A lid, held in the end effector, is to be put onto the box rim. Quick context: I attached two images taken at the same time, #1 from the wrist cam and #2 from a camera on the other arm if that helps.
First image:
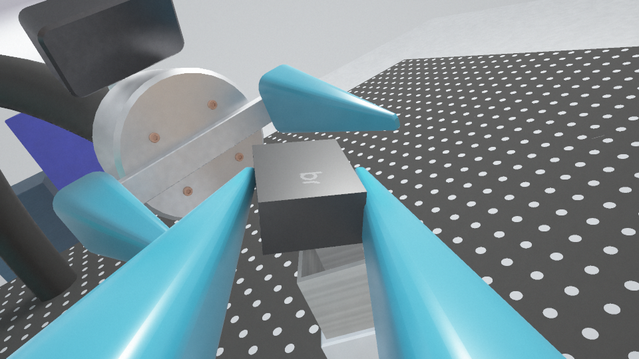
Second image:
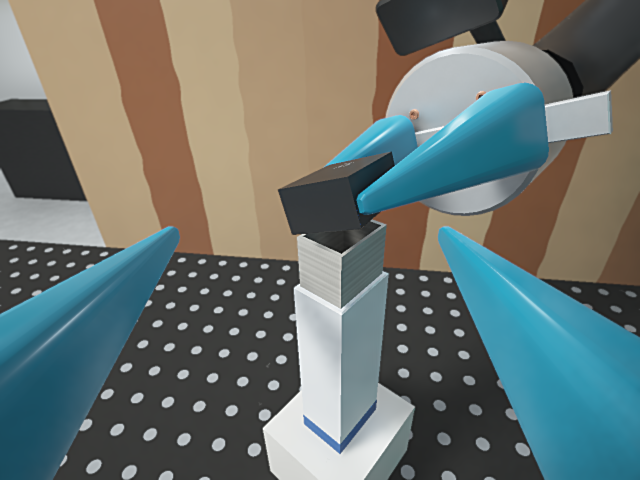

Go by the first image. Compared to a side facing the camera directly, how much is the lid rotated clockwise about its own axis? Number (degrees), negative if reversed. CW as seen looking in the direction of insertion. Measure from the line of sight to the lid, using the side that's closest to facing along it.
-8.4
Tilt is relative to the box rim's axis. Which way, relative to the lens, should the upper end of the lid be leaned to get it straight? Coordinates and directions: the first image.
Away from the lens
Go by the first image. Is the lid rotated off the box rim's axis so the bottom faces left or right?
Left
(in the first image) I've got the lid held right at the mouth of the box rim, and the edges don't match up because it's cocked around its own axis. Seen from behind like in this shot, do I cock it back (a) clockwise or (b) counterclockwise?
a
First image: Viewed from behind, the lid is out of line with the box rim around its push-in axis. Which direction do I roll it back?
Clockwise
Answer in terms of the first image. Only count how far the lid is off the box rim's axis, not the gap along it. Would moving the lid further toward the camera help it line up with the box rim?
Yes
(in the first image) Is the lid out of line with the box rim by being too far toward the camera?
No
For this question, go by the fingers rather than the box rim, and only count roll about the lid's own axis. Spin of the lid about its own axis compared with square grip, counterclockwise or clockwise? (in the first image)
Counterclockwise
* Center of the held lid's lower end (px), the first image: x=303, y=213
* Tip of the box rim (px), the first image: x=331, y=241
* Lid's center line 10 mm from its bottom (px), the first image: x=303, y=184
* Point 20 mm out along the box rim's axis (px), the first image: x=306, y=185
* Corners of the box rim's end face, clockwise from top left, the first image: x=301, y=224, x=360, y=206, x=370, y=261, x=296, y=283
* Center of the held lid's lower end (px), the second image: x=348, y=214
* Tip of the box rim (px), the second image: x=342, y=230
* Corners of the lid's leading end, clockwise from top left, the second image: x=292, y=235, x=339, y=203, x=401, y=194, x=361, y=229
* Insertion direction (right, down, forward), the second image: [0.02, 0.84, 0.54]
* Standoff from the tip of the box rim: 10 mm
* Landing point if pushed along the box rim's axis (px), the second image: x=348, y=238
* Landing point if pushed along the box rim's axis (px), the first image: x=315, y=239
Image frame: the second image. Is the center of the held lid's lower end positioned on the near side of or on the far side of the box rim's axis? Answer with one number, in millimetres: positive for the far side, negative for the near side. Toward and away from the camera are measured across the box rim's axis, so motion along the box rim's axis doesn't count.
-5
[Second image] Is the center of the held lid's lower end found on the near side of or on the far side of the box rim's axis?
Near side
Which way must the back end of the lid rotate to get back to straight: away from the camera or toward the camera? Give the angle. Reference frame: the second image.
Toward the camera, 14.0°
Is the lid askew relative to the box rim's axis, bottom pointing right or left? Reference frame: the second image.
Right
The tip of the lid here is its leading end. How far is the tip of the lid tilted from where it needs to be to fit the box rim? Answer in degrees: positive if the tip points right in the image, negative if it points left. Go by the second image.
+15.5°
